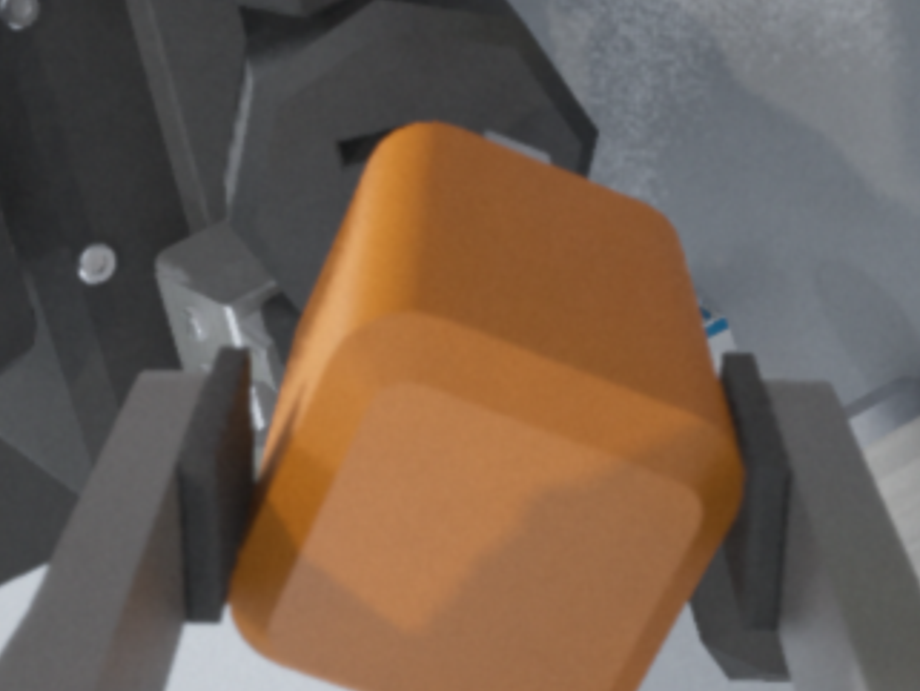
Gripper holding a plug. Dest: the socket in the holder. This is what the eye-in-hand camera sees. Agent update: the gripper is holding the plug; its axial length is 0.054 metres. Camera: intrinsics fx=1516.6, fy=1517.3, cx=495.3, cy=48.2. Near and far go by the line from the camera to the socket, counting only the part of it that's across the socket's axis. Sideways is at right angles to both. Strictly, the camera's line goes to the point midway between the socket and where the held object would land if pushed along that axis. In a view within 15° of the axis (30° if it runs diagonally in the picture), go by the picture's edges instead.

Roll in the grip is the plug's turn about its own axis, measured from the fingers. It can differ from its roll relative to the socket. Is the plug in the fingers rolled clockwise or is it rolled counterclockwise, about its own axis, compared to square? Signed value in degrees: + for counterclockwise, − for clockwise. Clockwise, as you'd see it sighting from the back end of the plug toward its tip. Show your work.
Across its tip, its midline runs from (456, 194) to (518, 218)
Square in the fingers, that would run from (453, 206) to (521, 207)
So it's rolled about 22° clockwise
Final answer: -22

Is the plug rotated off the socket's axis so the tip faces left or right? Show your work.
Tip at (487, 206)
50 mm back along its center line: (482, 532)
If it were straight, that would be at (640, 518)
The difference has a component of 151.5 px left
At about 16.19 px/mm, that's 151.5 / 16.19 = 9.4 mm
Its back end leans asin(9.4 / 50) = 11° that way, so its tip points right
Final answer: Right

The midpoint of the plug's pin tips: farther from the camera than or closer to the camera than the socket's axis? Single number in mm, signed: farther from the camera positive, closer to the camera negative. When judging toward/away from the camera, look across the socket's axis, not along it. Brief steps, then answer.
Tip at (487, 206), socket at (392, 204)
Gap along the axis ≈ 9.8 mm
Pushed straight in, it lands at (468, 168)
Its miss has a component of 4.3 px closer to the camera
Scale that way ≈ 9.25 px/mm
Offset = 4.3 / 9.25 = 0.5 mm
Final answer: -0.5

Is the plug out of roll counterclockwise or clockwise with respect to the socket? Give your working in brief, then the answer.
Across its tip, its midline runs from (456, 194) to (518, 218)
Matched to the socket, that would run from (454, 212) to (520, 200)
So it's rolled about 34° clockwise
Final answer: Clockwise
